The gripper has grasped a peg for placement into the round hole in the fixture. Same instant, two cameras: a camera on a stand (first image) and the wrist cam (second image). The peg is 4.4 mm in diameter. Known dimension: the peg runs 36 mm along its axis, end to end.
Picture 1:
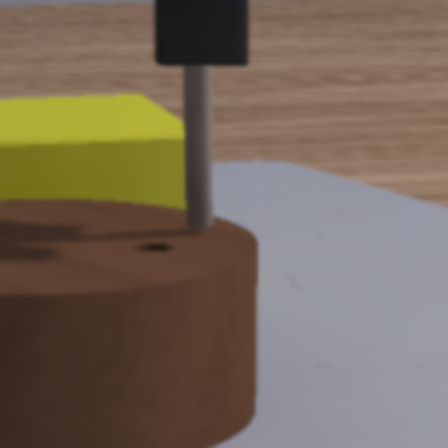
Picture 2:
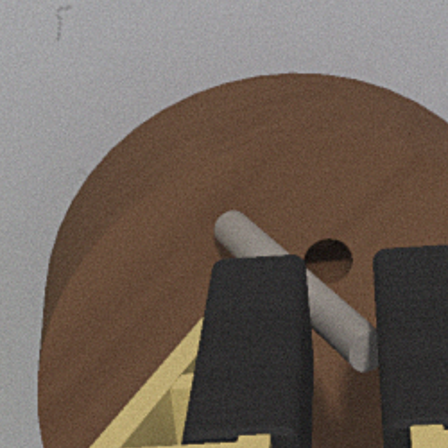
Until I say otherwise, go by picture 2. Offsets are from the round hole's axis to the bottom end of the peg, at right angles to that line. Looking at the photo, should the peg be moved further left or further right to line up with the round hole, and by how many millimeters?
Further right, 10 mm

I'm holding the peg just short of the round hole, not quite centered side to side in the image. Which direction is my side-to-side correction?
Rightward.

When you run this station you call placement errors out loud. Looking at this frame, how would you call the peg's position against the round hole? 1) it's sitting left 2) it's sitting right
1

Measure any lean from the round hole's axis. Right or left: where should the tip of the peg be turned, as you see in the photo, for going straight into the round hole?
right

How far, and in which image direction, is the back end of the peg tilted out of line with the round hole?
17.3° to the right

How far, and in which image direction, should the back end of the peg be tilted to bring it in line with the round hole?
17.3° to the left

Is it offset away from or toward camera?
Toward

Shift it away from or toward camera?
Away
